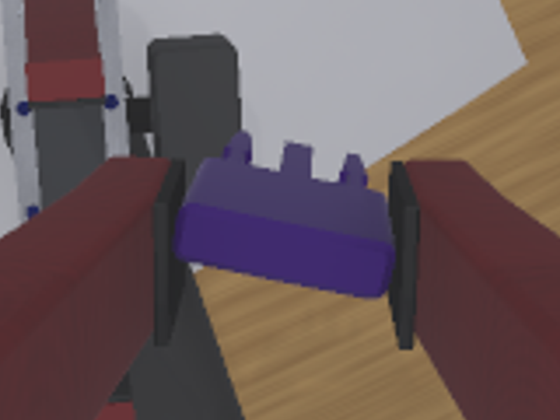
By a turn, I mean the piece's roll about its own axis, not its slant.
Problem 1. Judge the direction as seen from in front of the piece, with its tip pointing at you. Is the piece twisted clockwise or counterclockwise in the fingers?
counterclockwise

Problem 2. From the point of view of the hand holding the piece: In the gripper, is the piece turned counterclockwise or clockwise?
clockwise

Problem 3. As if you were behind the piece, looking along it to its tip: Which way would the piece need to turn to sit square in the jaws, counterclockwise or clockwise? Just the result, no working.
counterclockwise

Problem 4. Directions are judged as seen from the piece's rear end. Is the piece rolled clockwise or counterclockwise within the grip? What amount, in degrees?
11° clockwise
